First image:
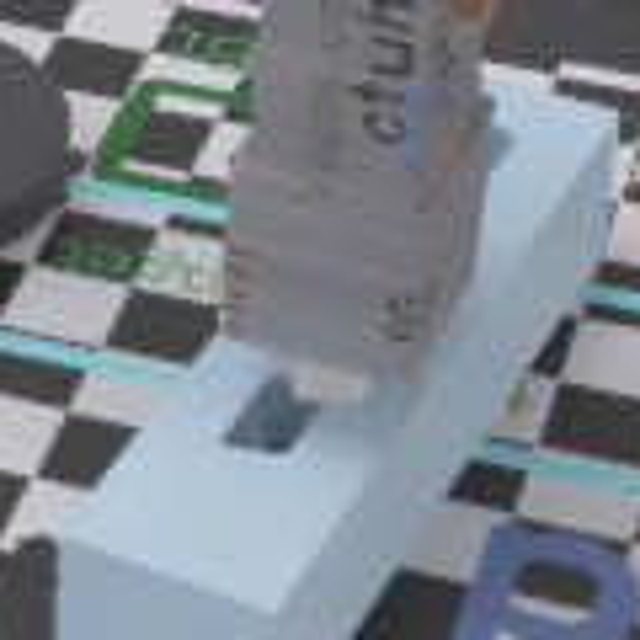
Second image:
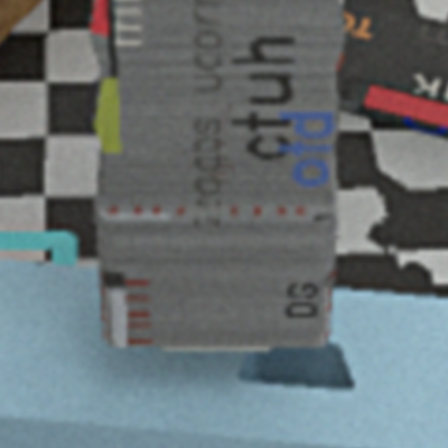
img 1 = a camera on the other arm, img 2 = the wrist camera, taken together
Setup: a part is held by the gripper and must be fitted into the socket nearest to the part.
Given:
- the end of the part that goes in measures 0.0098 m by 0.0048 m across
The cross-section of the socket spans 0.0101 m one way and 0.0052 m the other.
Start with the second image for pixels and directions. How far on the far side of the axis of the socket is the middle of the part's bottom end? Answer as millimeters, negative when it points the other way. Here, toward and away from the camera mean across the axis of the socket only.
2
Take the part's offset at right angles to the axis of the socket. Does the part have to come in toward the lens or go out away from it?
in
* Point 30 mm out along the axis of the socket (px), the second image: (327, 107)
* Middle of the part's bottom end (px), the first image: (342, 372)
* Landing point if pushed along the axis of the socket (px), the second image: (216, 333)
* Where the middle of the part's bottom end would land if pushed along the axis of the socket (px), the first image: (342, 376)
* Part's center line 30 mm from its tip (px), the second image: (217, 73)
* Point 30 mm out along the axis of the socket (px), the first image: (295, 89)
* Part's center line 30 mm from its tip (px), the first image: (372, 38)
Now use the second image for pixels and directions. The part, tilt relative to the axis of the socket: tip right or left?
Right
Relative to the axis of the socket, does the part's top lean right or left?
Left
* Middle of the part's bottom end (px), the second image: (216, 330)
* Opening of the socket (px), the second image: (296, 362)
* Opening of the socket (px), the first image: (275, 417)
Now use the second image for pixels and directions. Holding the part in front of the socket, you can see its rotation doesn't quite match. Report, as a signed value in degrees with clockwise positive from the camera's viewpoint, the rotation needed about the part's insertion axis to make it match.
+4 degrees
